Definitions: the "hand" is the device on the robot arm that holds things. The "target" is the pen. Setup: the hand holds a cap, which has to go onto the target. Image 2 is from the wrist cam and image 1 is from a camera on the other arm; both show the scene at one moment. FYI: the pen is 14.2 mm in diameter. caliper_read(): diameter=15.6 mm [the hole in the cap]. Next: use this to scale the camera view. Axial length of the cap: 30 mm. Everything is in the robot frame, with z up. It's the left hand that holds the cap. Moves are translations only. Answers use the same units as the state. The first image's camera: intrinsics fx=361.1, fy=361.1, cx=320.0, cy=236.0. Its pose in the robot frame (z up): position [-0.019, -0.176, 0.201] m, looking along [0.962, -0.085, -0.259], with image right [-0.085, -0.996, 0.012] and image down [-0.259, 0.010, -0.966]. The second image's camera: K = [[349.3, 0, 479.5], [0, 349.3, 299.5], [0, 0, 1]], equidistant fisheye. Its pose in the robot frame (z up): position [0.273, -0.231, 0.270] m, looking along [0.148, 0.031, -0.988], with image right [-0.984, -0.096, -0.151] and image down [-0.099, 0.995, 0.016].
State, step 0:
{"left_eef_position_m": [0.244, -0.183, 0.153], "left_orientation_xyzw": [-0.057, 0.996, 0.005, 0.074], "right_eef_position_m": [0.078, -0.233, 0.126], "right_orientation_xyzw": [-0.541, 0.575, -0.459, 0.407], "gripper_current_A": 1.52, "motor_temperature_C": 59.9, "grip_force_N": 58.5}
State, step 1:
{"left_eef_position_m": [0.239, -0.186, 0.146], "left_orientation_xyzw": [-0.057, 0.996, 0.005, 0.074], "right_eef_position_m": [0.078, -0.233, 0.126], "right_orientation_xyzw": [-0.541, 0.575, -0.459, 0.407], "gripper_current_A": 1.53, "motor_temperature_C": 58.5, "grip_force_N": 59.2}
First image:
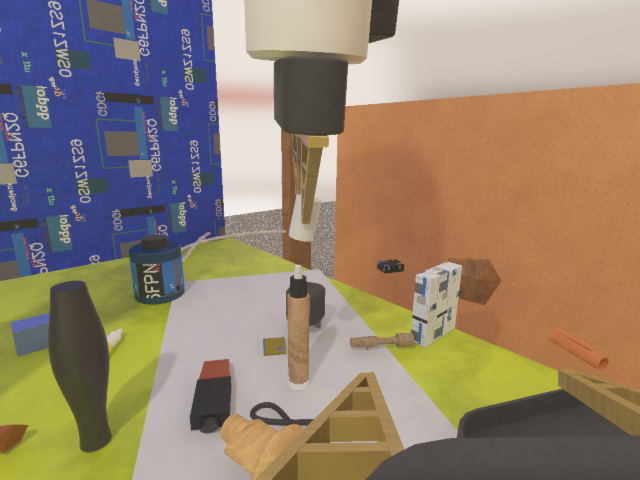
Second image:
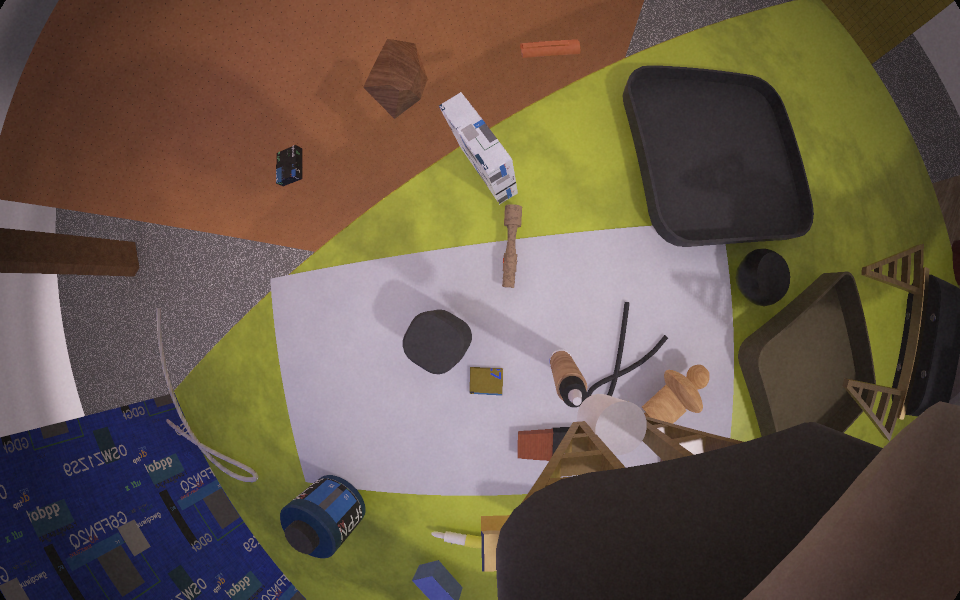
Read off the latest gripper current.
1.53 A
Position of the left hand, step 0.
[0.244, -0.183, 0.153]
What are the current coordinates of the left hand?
[0.239, -0.186, 0.146]
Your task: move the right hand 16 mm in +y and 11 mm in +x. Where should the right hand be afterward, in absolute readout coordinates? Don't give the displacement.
[0.089, -0.217, 0.126]
